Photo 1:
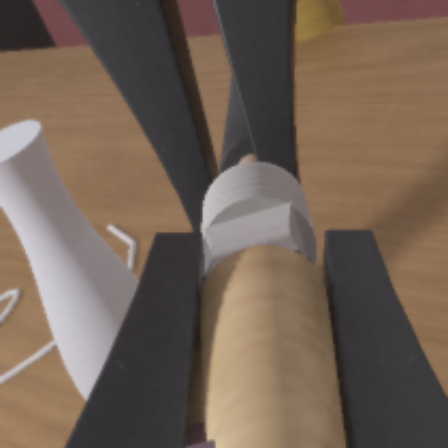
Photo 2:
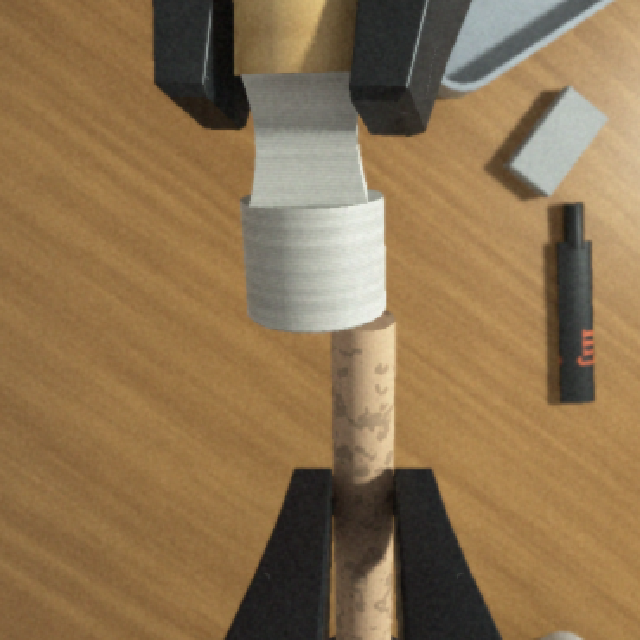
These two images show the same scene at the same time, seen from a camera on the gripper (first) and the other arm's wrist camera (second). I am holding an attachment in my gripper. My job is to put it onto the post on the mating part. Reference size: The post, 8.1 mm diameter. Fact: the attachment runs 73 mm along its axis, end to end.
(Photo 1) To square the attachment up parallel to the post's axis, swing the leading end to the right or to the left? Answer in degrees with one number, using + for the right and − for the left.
2

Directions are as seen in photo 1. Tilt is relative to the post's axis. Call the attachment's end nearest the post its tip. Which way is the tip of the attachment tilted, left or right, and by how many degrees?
Left, 2 degrees

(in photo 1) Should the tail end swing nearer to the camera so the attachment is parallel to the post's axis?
yes

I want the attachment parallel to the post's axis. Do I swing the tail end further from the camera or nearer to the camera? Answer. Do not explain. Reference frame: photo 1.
nearer

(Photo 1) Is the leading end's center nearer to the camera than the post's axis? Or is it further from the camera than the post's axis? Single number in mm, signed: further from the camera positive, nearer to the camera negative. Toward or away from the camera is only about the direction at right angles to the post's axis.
-16.3
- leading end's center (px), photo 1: (255, 211)
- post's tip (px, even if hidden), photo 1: (255, 303)
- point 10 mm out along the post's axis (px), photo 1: (255, 340)
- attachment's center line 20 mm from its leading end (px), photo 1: (262, 290)
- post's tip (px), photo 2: (363, 318)
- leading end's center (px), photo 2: (317, 310)
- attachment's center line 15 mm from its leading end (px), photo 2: (310, 161)
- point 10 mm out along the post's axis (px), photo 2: (363, 241)
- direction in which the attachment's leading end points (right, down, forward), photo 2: [0.03, 0.97, 0.22]
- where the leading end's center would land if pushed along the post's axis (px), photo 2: (318, 376)
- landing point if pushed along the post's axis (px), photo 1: (255, 191)
